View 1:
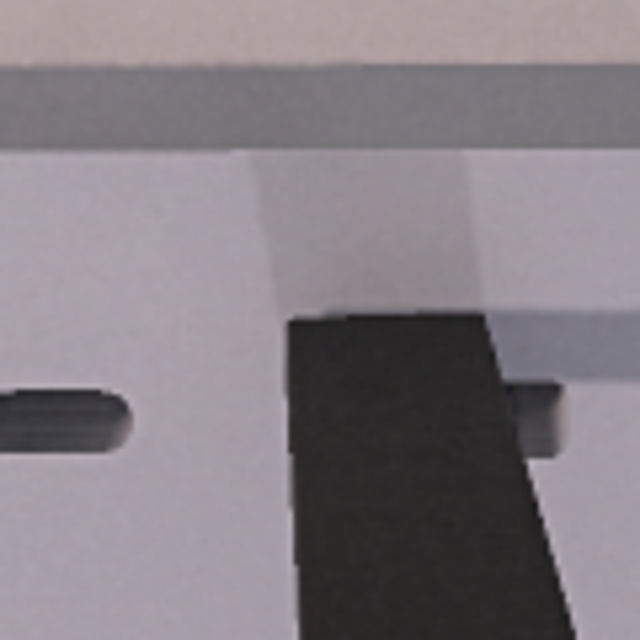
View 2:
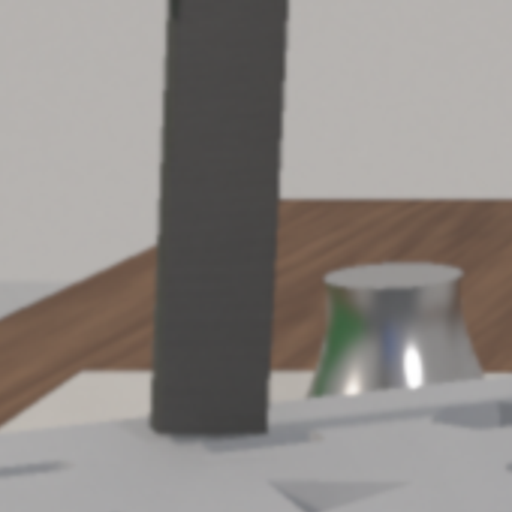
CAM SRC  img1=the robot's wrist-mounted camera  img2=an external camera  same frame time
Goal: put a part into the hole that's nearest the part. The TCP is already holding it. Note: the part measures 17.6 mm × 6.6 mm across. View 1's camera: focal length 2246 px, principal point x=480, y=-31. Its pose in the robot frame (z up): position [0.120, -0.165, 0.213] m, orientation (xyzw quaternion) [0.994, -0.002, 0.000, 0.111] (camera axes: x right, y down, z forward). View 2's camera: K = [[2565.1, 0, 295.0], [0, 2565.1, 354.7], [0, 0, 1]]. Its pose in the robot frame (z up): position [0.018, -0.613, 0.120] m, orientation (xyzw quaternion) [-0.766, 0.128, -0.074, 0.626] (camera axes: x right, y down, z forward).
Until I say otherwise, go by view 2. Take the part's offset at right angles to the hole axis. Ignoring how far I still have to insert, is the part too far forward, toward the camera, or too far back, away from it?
It's too far back.

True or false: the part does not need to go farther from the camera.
True
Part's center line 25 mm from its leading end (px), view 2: x=215, y=269
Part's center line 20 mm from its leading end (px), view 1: x=402, y=447
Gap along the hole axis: 1.1 mm
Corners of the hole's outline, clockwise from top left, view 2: x=199, y=443, x=313, y=430, x=328, y=440, x=211, y=453

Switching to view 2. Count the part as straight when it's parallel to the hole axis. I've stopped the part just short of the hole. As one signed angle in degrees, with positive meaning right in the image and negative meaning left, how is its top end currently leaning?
6°

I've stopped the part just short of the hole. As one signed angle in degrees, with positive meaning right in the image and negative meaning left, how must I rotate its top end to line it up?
-6°

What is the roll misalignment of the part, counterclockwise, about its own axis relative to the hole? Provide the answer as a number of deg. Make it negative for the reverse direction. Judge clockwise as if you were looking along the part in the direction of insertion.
0

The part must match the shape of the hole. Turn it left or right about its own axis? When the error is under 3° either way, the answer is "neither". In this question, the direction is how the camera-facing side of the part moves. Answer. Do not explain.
neither
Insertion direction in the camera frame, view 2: [0.05, 0.98, 0.20]
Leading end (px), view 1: x=386, y=349
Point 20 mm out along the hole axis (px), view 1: x=462, y=524
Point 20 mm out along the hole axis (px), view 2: x=257, y=312

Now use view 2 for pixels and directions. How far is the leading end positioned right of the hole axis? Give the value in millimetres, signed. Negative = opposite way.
-8.3

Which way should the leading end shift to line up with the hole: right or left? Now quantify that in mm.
8.3 mm right
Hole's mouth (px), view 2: x=263, y=441
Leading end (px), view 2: x=208, y=430
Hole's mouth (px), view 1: x=464, y=420

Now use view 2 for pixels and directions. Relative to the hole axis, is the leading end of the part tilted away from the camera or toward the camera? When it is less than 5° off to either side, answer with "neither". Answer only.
neither

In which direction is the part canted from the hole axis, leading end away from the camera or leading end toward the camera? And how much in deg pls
2° toward
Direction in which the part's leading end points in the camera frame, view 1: [-0.10, -0.22, 0.97]
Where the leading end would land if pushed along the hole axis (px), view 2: x=208, y=436
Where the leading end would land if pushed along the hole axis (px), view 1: x=386, y=345
